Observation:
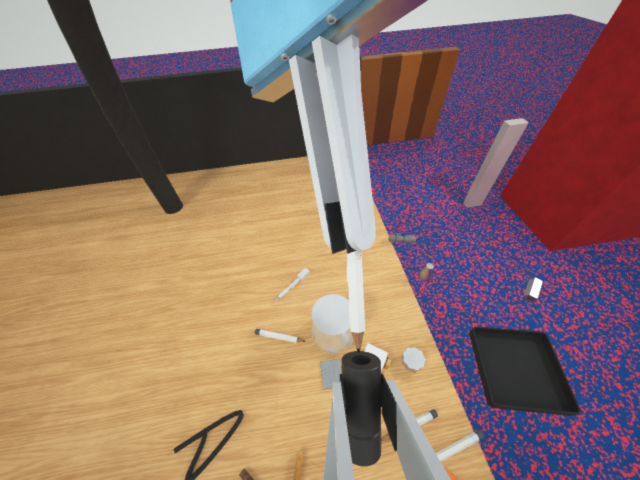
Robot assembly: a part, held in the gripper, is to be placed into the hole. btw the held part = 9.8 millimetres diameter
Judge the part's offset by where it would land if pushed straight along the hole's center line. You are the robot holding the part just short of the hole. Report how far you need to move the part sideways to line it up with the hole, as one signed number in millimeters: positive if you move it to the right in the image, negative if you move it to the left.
+1 mm
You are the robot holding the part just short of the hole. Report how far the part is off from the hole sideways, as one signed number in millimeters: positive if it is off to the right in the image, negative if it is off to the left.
-1 mm
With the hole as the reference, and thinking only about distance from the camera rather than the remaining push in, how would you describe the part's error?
Further from the camera than the target
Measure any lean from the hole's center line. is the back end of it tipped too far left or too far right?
left
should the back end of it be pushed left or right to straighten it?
right
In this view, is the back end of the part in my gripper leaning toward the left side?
Yes
